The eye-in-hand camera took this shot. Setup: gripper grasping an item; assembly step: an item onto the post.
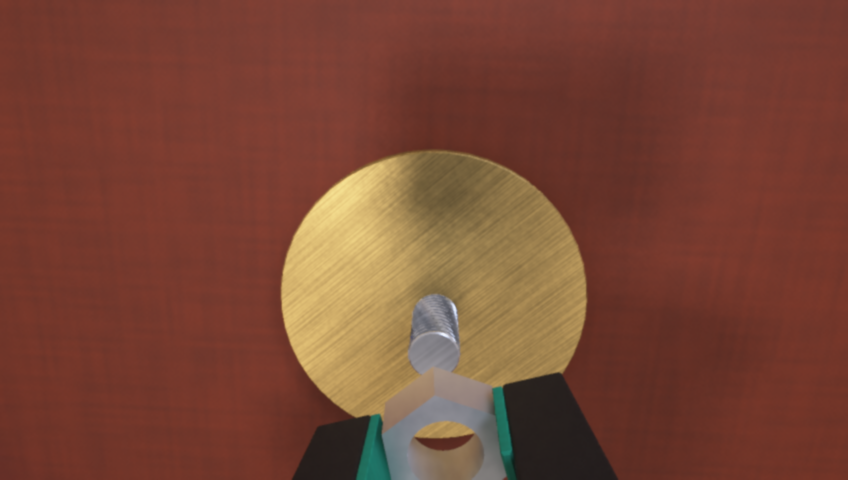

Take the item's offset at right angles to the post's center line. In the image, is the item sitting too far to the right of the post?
Yes
